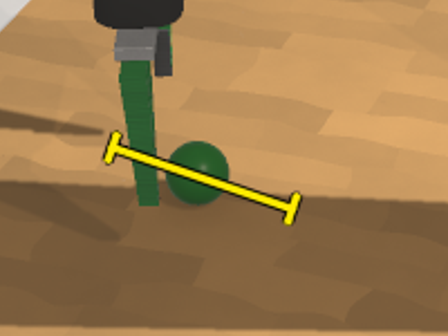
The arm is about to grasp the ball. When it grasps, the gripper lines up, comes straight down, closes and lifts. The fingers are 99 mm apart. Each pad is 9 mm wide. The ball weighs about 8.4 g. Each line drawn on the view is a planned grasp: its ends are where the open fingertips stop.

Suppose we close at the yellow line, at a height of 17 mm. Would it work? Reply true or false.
true
